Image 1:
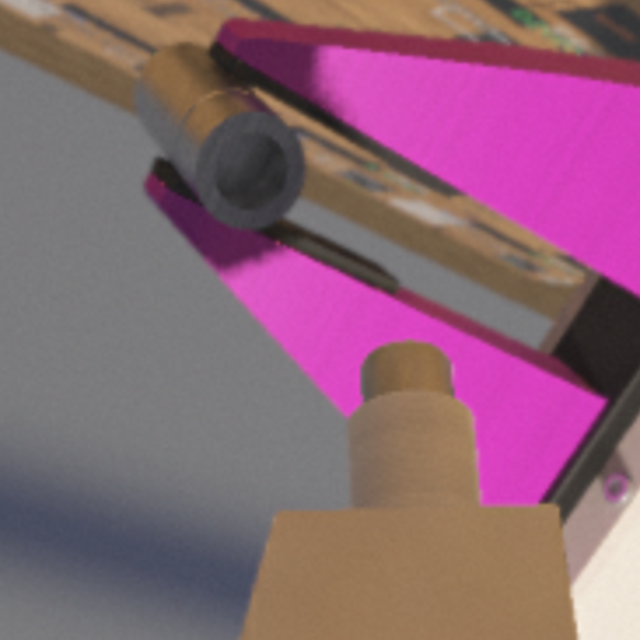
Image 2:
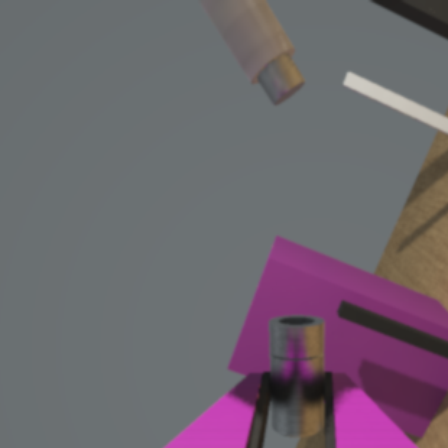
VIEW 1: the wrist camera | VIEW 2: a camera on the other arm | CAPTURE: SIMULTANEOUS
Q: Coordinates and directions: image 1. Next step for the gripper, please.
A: Tilt the gripped part's back end 16.8 degrees right and 28.7 degrees up in the image, pivoting on its tip. Move the gripped part 0.1 cm right. Then guide it straight in.
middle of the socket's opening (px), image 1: (251, 171)
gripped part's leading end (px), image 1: (405, 365)
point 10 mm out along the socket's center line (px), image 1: (284, 208)
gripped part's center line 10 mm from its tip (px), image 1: (413, 478)
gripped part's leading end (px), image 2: (289, 93)
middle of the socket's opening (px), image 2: (296, 320)
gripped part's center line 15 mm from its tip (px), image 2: (241, 16)
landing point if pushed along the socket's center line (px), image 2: (292, 319)
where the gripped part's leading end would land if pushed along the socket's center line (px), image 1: (238, 174)
